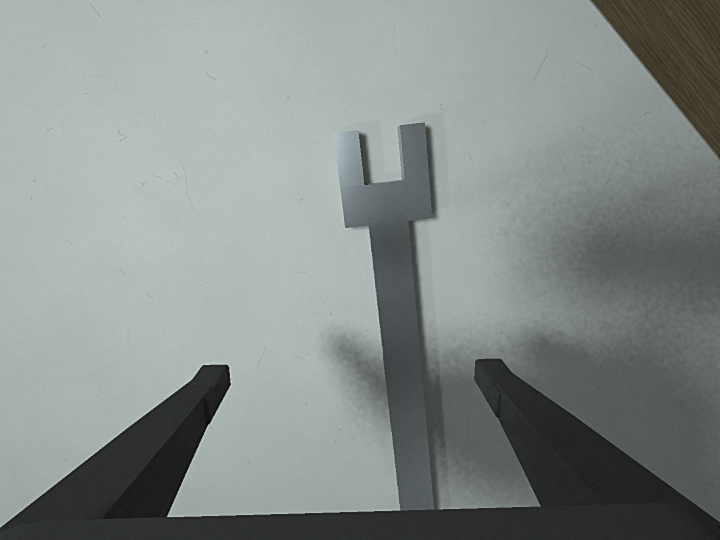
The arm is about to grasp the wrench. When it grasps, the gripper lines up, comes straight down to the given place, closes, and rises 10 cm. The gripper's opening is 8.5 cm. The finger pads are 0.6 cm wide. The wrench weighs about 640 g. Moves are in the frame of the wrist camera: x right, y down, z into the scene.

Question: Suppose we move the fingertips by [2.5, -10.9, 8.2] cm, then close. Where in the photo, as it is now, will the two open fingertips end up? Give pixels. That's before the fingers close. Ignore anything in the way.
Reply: [323, 135] and [480, 133]

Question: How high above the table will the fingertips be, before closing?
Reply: 0.4 cm

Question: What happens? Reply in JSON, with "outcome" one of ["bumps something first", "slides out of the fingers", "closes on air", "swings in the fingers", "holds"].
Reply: {"outcome": "swings in the fingers"}

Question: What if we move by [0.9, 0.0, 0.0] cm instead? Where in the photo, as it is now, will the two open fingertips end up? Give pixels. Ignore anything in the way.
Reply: [256, 376] and [499, 370]

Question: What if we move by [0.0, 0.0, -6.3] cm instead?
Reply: [135, 452] and [556, 441]

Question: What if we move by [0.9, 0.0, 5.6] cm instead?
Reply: [284, 346] and [461, 342]

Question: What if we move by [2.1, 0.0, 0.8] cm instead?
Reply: [294, 369] and [524, 364]
